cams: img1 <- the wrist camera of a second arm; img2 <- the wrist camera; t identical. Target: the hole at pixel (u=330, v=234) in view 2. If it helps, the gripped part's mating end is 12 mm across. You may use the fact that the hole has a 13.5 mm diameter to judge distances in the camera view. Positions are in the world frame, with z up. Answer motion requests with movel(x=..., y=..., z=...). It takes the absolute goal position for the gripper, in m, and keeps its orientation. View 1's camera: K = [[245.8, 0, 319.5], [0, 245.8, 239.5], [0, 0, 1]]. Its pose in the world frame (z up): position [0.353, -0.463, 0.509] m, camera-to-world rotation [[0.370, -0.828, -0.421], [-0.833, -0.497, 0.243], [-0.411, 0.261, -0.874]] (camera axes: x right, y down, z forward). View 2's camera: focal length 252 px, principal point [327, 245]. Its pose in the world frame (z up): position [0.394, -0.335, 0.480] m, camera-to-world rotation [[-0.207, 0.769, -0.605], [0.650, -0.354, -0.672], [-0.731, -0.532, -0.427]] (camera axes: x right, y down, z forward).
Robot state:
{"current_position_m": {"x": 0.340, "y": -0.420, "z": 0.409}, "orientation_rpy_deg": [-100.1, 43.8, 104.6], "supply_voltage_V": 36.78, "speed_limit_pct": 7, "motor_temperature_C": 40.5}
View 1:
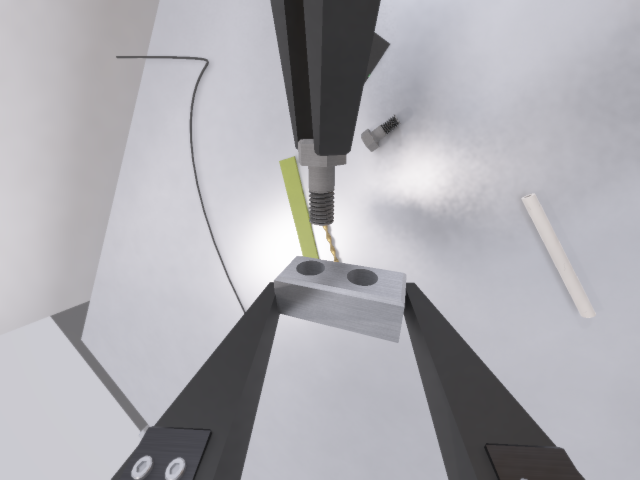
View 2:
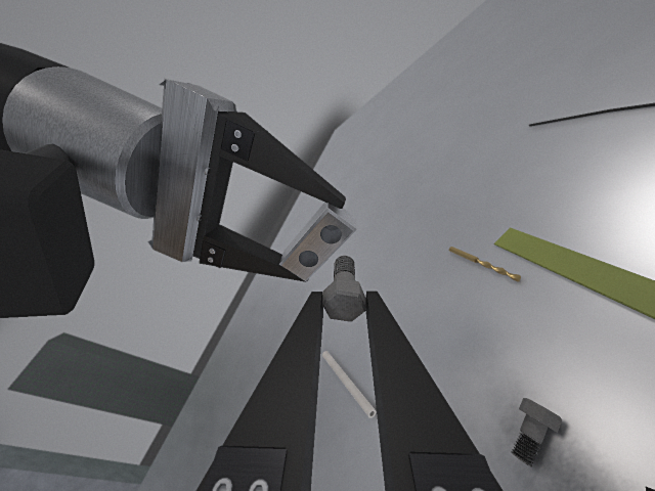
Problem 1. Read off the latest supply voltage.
36.78 V

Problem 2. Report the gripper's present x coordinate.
0.340 m

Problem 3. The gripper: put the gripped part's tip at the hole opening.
movel(x=0.321, y=-0.427, z=0.419)

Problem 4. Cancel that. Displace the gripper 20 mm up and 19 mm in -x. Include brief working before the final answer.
Now at {"x": 0.340, "y": -0.420, "z": 0.409}
Move by {"x": -0.019, "y": 0.000, "z": 0.020}
x: 0.340 - 0.019 = 0.321
y: -0.420 + 0.000 = -0.420
z: 0.409 + 0.020 = 0.429
Answer: movel(x=0.321, y=-0.420, z=0.429)
